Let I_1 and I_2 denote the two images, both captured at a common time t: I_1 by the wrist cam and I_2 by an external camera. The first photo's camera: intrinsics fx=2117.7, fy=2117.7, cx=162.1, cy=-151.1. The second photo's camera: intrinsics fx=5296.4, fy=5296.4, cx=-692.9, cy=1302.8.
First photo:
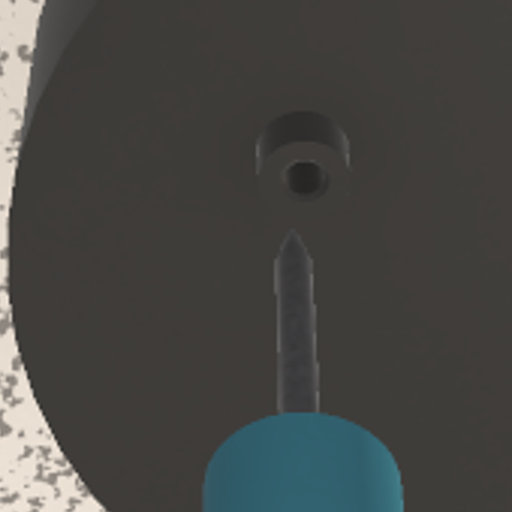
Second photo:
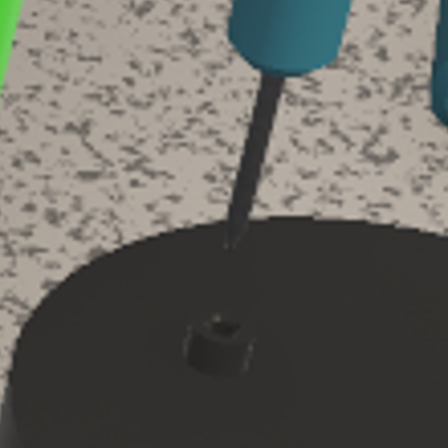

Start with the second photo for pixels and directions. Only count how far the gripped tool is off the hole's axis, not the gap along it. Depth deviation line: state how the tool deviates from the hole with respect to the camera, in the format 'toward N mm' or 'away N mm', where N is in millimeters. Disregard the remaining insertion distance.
away 1.0 mm
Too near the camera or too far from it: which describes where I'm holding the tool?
Too far from it.
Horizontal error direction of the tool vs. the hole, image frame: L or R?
L
